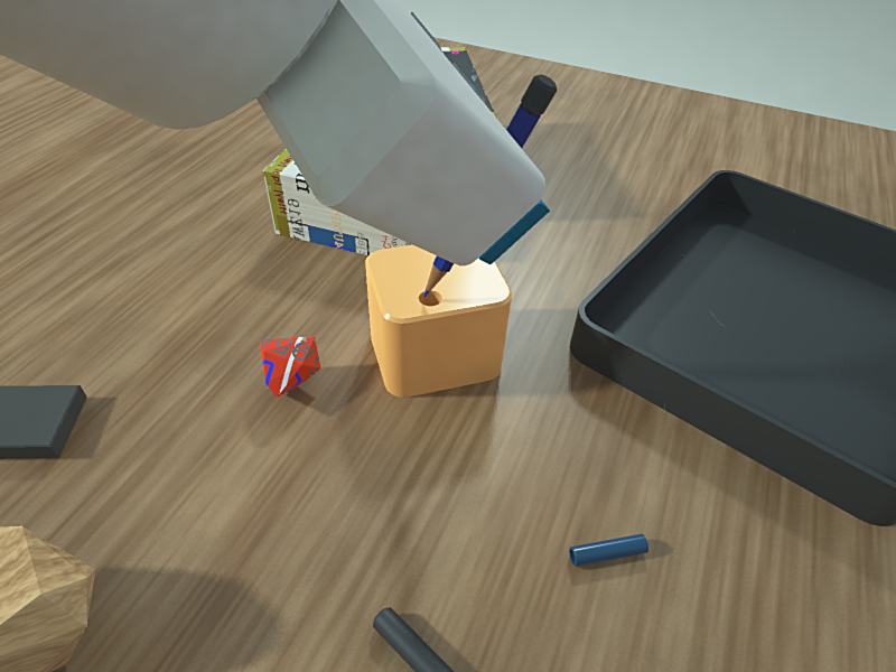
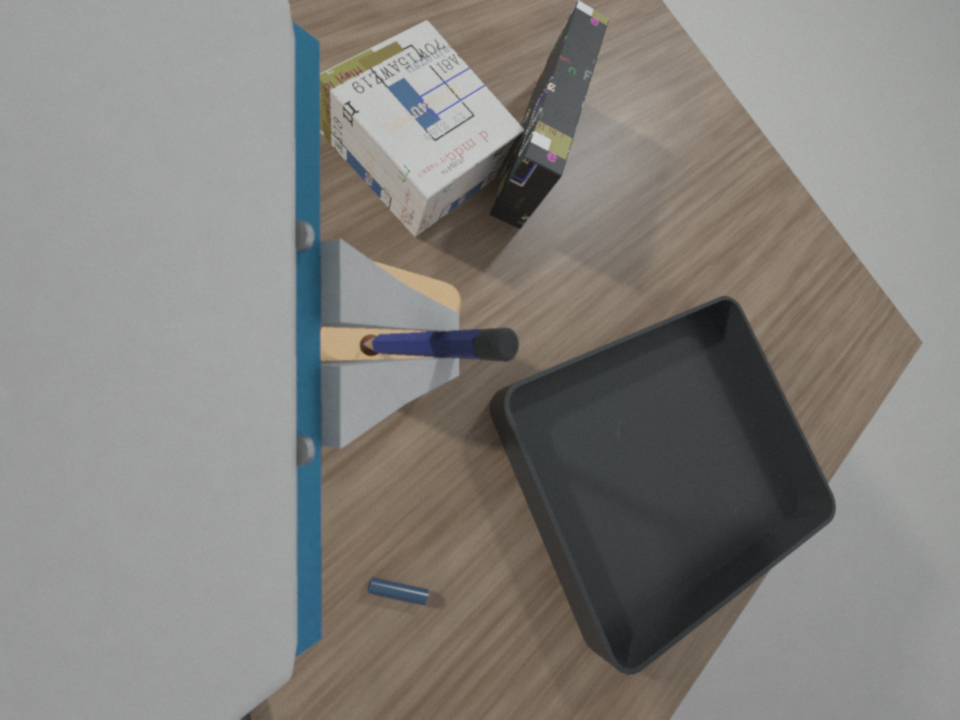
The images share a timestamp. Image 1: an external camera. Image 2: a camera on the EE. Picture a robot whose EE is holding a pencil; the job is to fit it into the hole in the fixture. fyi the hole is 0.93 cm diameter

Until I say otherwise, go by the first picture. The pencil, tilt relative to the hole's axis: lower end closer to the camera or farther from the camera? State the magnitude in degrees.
3.1° farther
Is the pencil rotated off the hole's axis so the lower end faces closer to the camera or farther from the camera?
farther
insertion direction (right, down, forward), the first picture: [-0.03, 0.69, 0.72]
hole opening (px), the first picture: (430, 298)
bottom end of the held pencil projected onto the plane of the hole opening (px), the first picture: (424, 300)
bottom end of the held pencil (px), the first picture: (424, 296)
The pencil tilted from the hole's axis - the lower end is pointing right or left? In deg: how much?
21.6° left
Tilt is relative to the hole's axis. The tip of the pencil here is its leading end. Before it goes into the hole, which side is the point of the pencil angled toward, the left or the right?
It's angled toward the left.
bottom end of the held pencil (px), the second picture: (364, 344)
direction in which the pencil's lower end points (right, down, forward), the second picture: [-0.56, -0.02, 0.83]
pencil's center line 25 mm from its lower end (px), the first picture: (450, 250)
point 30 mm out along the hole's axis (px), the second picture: (376, 324)
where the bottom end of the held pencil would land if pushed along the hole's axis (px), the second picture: (364, 345)
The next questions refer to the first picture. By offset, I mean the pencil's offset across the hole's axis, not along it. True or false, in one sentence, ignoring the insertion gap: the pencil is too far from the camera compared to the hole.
False, it is not too far from the camera.
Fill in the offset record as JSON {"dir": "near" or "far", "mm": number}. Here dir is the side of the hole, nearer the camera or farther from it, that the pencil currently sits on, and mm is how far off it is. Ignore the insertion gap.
{"dir": "near", "mm": 1.5}
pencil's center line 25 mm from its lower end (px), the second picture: (389, 344)
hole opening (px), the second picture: (371, 345)
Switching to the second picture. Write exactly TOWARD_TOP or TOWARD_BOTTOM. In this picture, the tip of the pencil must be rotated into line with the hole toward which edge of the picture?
TOWARD_BOTTOM
